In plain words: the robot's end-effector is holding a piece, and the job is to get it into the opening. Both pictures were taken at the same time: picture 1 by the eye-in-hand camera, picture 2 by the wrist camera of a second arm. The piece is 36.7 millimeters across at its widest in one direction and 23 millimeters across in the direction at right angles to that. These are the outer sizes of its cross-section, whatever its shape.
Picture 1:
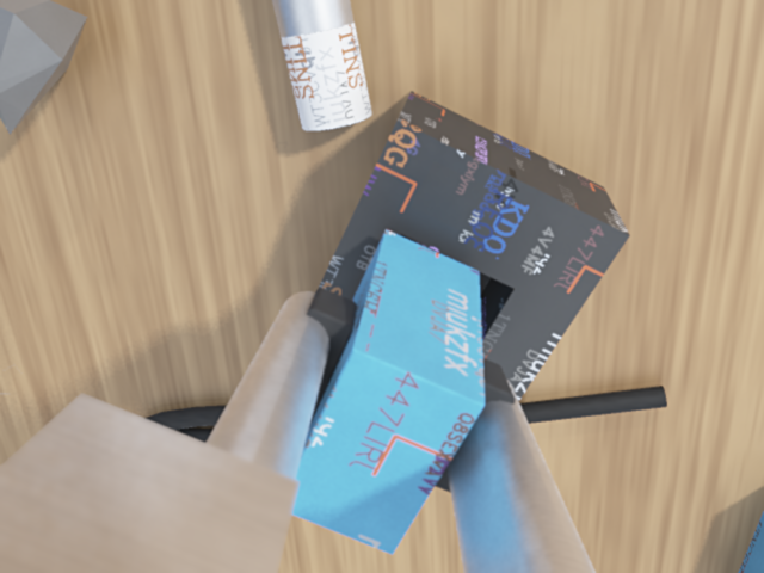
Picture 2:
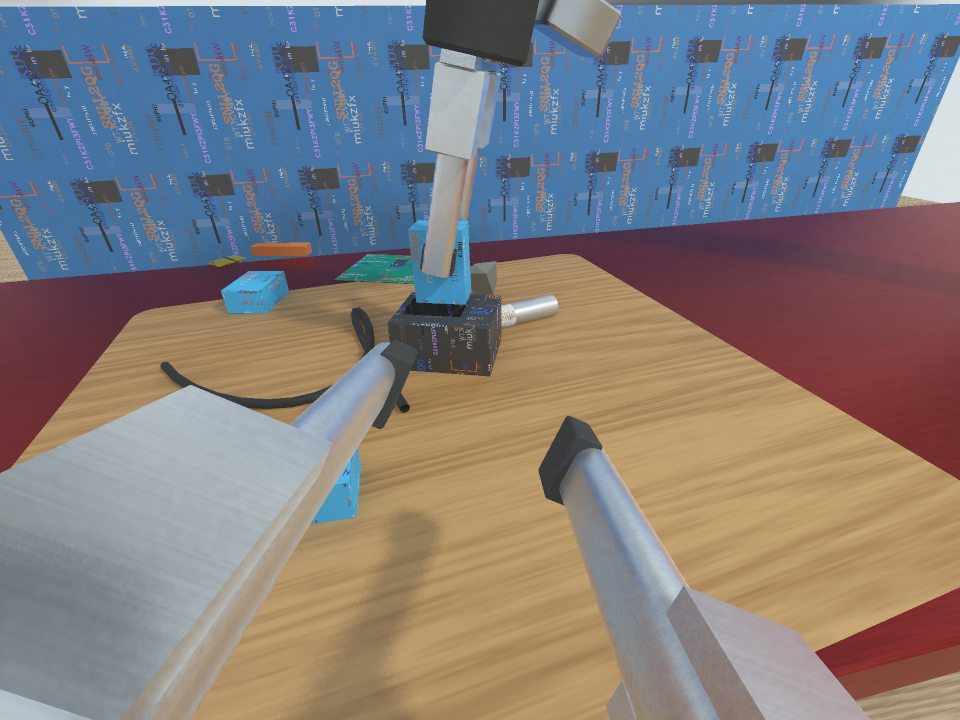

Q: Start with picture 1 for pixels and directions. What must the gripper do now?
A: Shift the piece 5.1 mm to the right and 6.8 mm away from the viewer. Then slide it straight in.
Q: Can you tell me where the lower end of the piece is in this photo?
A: (399, 315)
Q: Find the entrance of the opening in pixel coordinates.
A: (417, 333)
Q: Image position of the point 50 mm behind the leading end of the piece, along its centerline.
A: (376, 447)
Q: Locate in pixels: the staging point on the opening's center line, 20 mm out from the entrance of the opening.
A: (410, 376)
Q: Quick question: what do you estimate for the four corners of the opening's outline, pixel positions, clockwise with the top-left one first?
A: (400, 233), (514, 288), (432, 422), (328, 375)
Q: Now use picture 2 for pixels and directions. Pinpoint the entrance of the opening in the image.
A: (435, 307)
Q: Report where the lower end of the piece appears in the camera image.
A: (444, 297)
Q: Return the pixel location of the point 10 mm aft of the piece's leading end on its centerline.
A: (443, 284)
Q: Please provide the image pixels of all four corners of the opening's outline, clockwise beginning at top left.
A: (413, 298), (468, 300), (460, 317), (401, 314)
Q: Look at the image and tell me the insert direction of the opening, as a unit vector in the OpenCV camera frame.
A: [0.03, 0.86, 0.51]
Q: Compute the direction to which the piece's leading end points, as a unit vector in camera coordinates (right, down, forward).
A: [0.03, 0.85, 0.52]
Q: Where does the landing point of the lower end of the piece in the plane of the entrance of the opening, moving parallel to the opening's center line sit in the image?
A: (444, 303)
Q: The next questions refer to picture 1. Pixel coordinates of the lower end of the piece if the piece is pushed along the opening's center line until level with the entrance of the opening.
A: (401, 305)
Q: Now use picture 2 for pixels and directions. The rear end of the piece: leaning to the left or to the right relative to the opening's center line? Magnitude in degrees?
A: 0°
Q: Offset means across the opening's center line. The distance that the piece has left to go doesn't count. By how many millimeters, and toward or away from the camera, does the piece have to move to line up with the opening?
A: 5.1 mm toward the camera.
